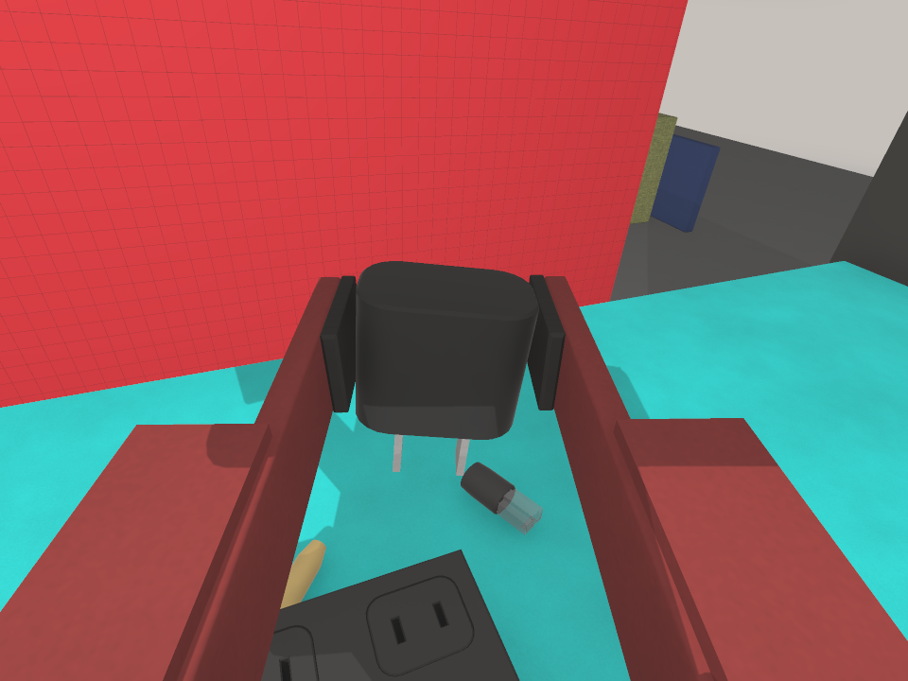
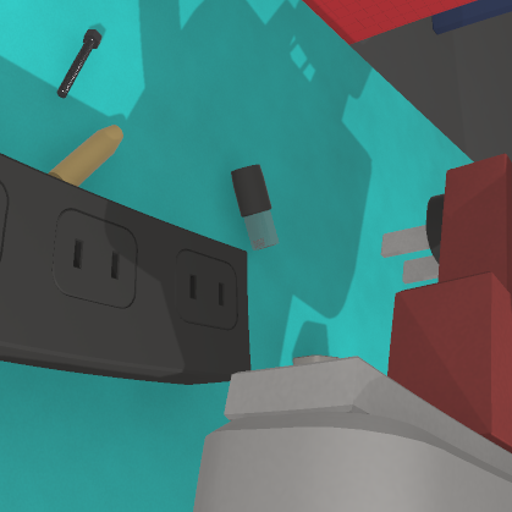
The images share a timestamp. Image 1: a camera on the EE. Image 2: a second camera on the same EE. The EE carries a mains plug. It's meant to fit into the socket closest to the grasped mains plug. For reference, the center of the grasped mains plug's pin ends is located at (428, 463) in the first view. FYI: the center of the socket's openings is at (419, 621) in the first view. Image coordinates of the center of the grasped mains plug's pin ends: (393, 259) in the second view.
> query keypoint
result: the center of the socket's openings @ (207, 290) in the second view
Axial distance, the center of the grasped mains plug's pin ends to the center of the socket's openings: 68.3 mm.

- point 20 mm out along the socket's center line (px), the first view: (420, 582)
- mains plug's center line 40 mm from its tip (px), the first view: (448, 288)
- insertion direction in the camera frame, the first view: [-0.05, 0.83, 0.55]
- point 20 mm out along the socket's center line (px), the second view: (253, 280)
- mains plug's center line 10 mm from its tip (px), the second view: (429, 252)
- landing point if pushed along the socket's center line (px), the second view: (207, 299)
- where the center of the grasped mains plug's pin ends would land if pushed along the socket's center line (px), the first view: (422, 631)

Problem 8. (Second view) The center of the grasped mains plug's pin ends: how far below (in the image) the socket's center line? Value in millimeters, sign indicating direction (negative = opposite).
+2.6

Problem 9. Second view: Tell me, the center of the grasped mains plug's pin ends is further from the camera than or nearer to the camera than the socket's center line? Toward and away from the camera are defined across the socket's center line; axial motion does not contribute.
nearer

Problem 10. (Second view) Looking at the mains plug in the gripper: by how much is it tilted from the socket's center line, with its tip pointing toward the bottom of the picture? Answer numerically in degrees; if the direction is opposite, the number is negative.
-1.2

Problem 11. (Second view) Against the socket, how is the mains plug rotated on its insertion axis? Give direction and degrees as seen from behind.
Clockwise 20.4°

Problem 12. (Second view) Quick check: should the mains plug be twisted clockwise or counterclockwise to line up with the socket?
counterclockwise

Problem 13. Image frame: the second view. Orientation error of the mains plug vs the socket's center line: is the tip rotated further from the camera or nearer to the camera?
nearer

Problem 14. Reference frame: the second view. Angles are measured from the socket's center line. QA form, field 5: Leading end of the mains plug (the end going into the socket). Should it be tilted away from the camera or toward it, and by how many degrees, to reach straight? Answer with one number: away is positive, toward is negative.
3.2°

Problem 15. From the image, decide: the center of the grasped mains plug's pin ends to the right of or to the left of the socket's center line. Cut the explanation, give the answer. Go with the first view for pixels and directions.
right

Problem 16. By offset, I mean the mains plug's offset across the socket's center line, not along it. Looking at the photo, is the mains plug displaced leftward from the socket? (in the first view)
No

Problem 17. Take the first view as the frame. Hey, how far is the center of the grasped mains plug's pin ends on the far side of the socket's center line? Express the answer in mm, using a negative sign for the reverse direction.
-2.7
